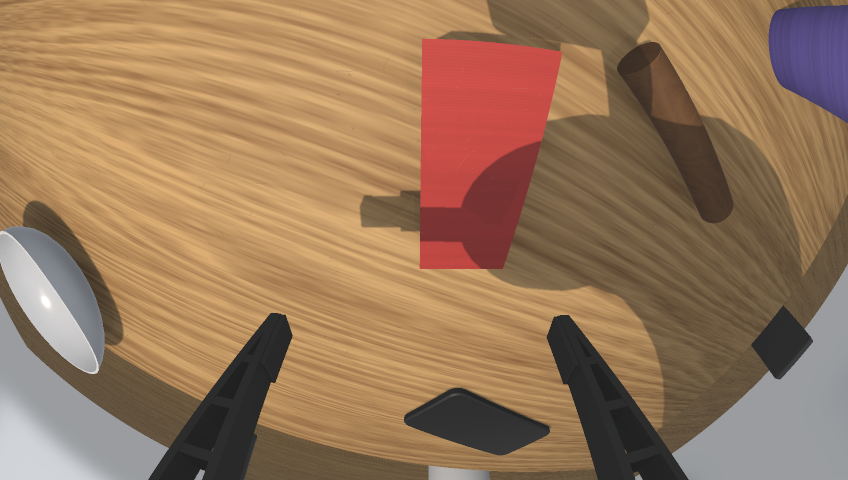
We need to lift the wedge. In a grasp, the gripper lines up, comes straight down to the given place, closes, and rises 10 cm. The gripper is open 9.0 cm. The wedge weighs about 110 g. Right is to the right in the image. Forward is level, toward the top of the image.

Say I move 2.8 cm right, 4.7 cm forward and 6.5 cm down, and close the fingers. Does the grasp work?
Yes.

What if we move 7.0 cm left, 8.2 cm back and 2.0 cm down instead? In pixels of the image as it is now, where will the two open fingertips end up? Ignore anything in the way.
(233, 388) and (375, 405)

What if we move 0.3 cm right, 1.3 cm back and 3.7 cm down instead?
(327, 287) and (525, 288)

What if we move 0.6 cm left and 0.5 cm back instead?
(279, 333) and (531, 337)

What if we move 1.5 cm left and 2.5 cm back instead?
(271, 364) and (497, 372)
